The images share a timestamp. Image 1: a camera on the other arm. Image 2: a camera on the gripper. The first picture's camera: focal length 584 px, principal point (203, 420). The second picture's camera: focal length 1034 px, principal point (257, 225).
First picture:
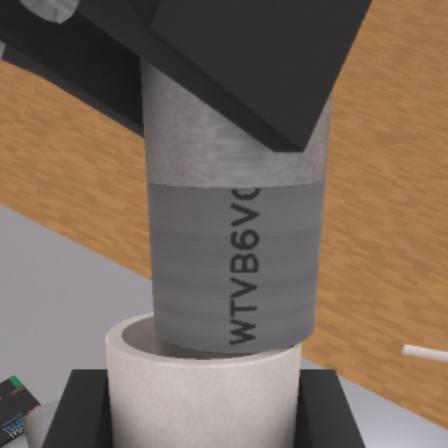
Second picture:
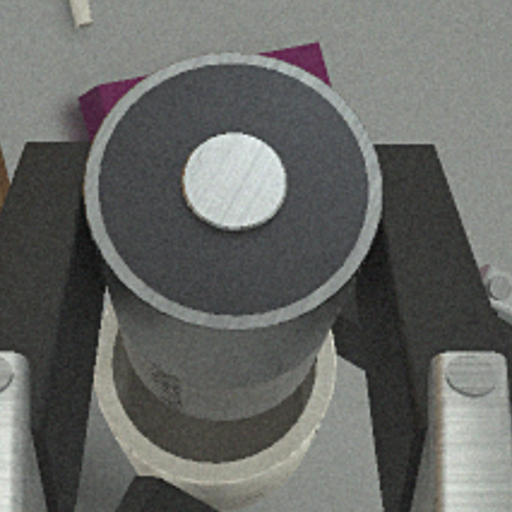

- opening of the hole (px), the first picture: (203, 332)
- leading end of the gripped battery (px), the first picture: (233, 326)
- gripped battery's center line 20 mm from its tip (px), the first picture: (234, 226)
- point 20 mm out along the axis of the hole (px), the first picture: (203, 230)
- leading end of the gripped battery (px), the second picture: (222, 320)
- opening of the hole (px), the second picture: (214, 359)
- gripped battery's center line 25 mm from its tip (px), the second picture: (226, 277)
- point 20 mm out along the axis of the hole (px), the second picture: (213, 327)
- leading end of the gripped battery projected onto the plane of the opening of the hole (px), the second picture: (222, 321)
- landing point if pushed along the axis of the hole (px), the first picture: (233, 329)
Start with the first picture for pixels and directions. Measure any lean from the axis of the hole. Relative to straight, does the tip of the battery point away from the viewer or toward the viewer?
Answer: away
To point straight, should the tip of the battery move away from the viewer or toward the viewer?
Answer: toward
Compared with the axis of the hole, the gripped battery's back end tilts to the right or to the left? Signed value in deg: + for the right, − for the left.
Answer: -1
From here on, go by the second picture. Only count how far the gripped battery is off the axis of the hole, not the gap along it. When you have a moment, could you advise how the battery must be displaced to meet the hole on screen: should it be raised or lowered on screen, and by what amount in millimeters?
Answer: Lowered, 6.4 mm
